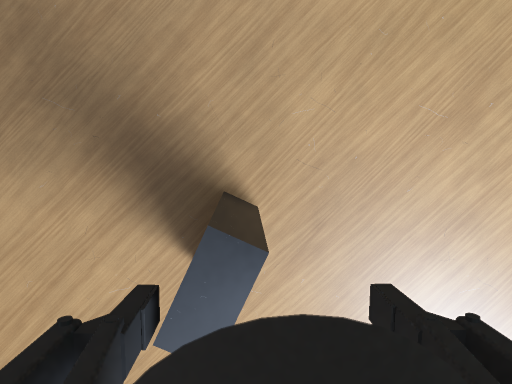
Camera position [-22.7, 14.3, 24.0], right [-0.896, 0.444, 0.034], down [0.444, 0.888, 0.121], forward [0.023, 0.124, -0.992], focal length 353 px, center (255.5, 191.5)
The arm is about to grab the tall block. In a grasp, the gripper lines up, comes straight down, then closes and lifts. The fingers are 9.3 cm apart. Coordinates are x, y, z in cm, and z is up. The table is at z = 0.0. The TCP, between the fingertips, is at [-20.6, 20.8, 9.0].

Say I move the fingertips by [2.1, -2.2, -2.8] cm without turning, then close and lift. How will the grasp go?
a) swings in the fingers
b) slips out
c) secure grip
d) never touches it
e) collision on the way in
c

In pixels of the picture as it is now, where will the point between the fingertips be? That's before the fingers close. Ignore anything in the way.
[206, 260]

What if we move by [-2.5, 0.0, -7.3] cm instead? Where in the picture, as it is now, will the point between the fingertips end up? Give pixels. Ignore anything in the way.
[293, 236]

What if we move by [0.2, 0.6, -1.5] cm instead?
[265, 300]

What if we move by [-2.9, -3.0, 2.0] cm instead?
[303, 222]
